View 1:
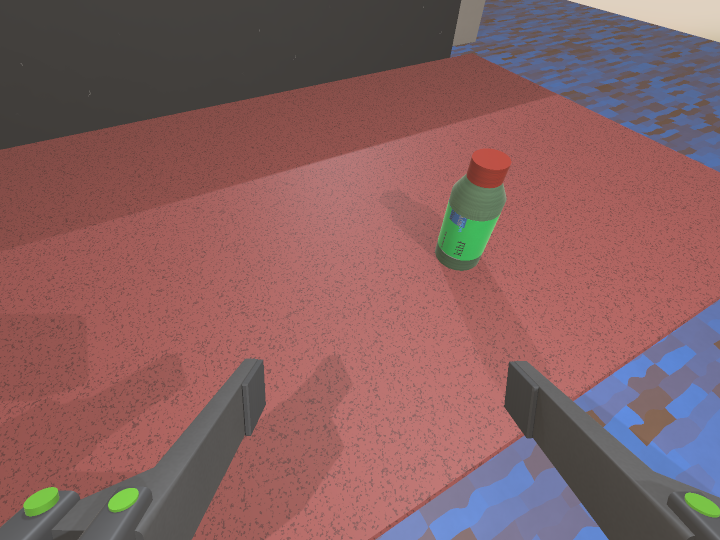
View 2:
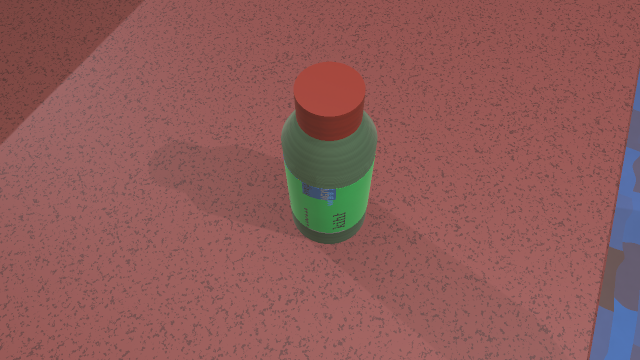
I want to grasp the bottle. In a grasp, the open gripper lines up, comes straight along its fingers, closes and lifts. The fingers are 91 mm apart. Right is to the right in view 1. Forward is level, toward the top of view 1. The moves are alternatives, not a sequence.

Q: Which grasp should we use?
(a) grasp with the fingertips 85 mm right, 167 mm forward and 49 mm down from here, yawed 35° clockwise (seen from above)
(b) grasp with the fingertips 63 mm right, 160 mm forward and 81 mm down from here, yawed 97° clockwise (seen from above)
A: (a)

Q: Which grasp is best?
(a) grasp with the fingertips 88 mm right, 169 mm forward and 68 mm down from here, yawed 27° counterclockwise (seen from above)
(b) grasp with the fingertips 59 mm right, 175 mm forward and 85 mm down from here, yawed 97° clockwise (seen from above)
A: (a)

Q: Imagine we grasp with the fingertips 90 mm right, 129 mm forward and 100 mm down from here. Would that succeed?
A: No.

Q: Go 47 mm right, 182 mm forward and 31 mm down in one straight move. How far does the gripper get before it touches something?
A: About 157 mm

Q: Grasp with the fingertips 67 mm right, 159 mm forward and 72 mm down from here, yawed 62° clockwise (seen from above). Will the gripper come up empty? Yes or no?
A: Yes

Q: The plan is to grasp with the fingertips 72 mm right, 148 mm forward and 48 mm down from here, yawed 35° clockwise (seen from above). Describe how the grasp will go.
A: A finger catches its edge, and pushes it aside.

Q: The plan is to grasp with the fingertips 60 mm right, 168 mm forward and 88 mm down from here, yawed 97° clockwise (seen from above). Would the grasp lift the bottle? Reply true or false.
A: false
